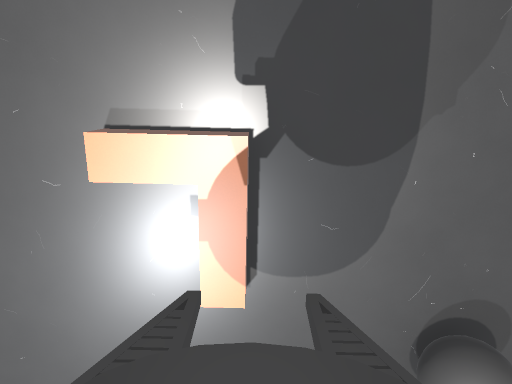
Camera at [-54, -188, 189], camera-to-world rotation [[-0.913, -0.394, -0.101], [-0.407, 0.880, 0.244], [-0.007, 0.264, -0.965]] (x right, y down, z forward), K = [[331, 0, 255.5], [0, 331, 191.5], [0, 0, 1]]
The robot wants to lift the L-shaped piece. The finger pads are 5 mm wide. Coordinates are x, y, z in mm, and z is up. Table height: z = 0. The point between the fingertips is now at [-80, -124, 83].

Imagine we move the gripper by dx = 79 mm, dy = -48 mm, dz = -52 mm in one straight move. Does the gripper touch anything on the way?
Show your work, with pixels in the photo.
Path of the gripper's tip: [253, 298] to [138, 84]
Height above the table: 83 mm to 32 mm
Nothing is in the way.
Answer: No.
